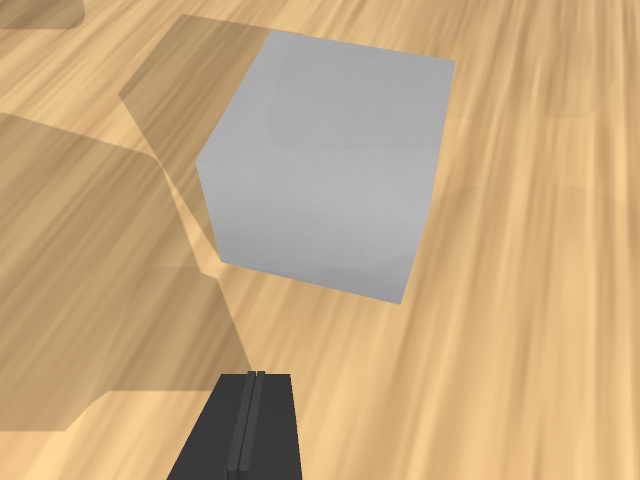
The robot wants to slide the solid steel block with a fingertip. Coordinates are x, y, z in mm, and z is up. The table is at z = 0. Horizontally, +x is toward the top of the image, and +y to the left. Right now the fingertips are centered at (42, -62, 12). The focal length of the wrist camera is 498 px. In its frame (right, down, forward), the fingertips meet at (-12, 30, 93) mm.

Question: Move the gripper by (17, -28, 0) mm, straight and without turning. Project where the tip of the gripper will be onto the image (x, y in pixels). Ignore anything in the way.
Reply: (401, 319)

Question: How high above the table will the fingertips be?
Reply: 12 mm

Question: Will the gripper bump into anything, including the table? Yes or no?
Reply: No
